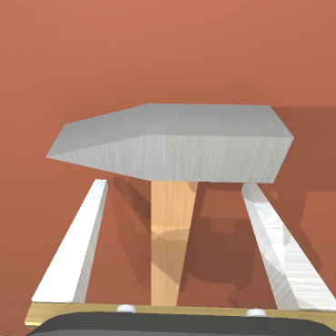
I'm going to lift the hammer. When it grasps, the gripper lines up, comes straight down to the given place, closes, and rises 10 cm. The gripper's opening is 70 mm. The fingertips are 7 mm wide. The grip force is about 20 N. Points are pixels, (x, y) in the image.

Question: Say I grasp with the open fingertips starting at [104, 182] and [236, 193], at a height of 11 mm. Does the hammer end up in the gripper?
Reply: Yes.
